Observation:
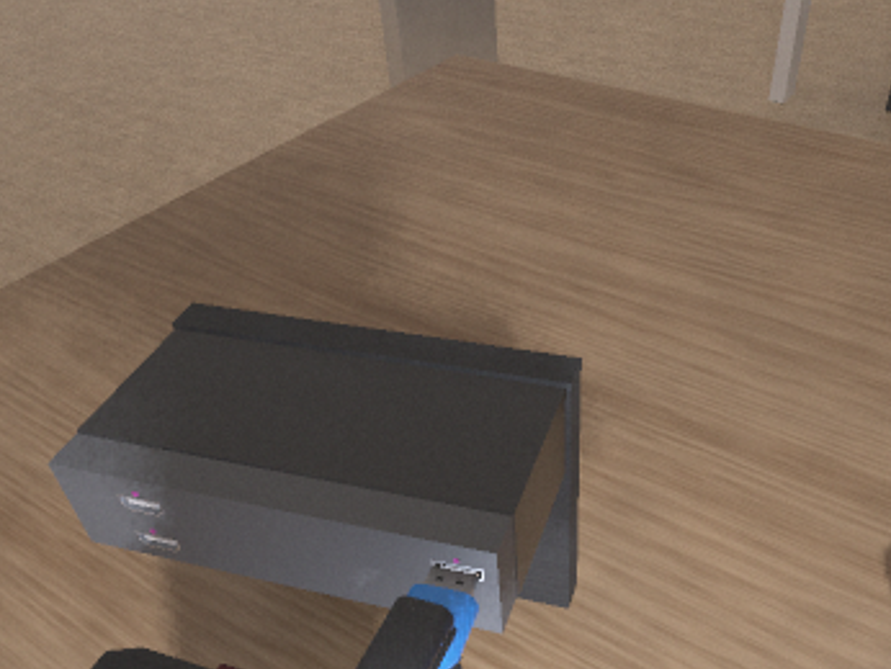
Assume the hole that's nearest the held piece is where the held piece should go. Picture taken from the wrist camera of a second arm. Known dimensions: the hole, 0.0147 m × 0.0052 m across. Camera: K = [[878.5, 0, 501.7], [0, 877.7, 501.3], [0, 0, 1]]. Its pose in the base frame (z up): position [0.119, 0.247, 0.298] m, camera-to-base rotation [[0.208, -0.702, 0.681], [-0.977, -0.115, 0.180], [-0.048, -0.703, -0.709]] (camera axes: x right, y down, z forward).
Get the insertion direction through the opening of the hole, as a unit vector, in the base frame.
[1.00, -0.09, 0.00]

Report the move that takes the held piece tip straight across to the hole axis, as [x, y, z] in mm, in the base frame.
[0.0, -0.3, -0.1]

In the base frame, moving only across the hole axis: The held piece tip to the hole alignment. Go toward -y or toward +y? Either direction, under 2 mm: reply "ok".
ok

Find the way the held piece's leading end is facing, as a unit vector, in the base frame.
[1.00, -0.10, 0.01]

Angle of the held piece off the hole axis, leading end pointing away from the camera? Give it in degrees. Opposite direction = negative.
-0.5

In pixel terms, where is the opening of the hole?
(457, 572)

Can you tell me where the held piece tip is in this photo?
(455, 574)

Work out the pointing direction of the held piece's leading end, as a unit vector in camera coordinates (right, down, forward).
[0.30, -0.69, 0.66]

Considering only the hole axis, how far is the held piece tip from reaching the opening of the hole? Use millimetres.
1.0 mm

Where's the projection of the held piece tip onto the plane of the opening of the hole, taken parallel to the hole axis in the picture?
(457, 571)

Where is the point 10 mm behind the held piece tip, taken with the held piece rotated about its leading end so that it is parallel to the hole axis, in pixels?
(444, 600)
